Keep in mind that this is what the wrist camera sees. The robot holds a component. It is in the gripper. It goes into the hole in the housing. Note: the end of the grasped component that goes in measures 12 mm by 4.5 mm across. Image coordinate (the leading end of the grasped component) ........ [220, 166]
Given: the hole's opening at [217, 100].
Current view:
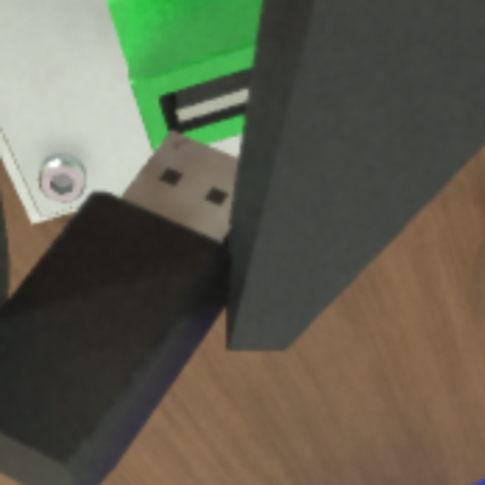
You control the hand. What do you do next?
Tilt the component's back end 32° right and 6° towards the camera, pivoting on its leading end. Turn it 19° counterclockwise, as seen from its back end. Move the component 0.7 mm away from the camera. Then push it straight in.

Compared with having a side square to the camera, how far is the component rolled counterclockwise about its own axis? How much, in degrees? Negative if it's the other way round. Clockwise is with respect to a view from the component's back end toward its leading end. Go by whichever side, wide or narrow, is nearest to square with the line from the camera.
25
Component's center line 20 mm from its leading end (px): [121, 302]

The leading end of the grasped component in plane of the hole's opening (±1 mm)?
No
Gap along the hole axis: 12.5 mm
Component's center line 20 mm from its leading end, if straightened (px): [228, 298]
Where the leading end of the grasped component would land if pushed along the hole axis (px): [216, 94]
